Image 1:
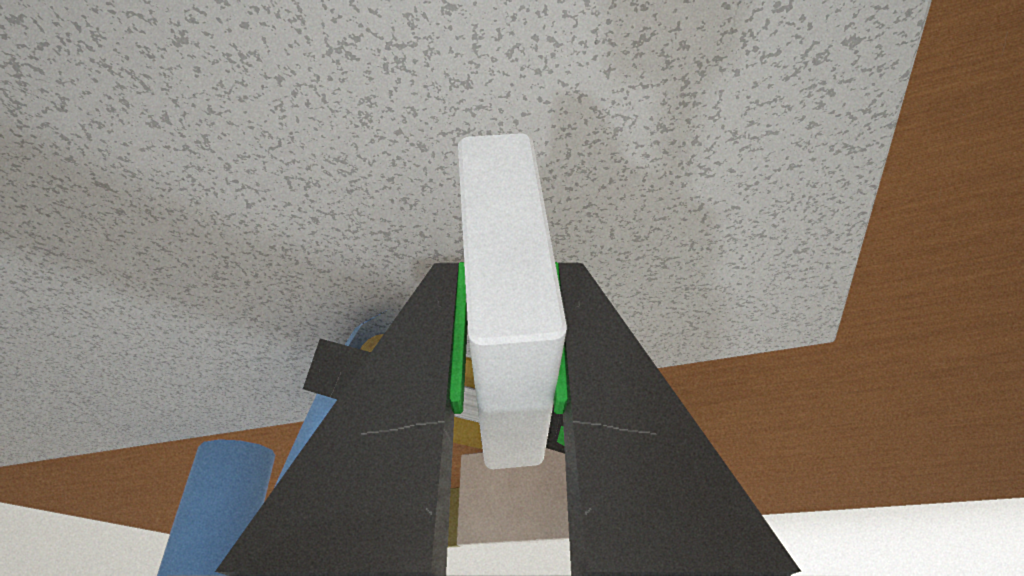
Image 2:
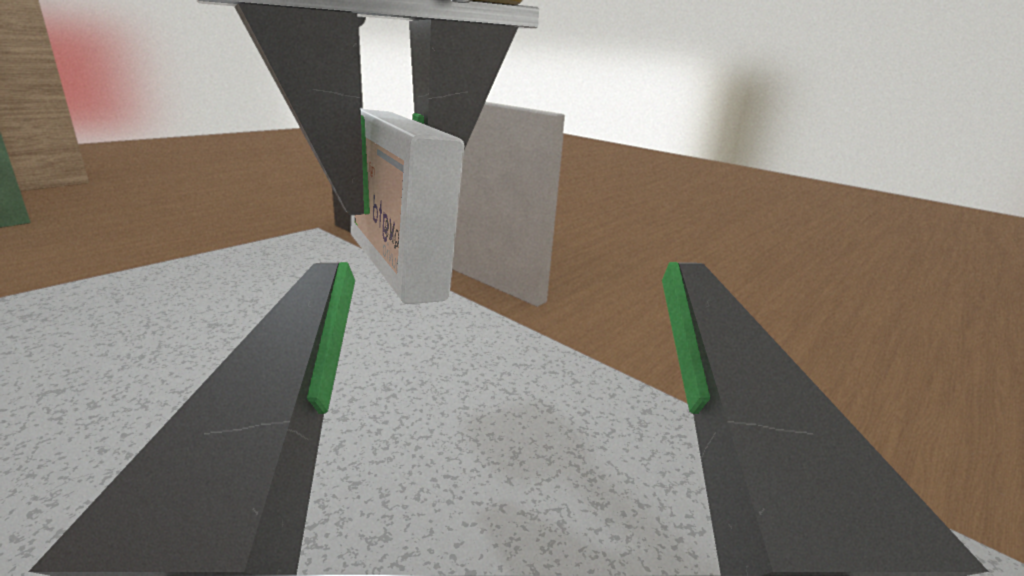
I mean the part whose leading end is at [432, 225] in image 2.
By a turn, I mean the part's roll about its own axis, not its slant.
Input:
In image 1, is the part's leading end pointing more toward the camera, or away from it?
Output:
Away
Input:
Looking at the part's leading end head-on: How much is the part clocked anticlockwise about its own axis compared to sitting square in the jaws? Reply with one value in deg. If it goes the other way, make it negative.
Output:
-5
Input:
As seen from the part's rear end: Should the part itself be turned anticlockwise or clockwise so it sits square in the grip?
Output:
Clockwise
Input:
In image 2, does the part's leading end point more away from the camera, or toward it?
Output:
Toward
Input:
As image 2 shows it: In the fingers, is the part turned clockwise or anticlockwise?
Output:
Clockwise
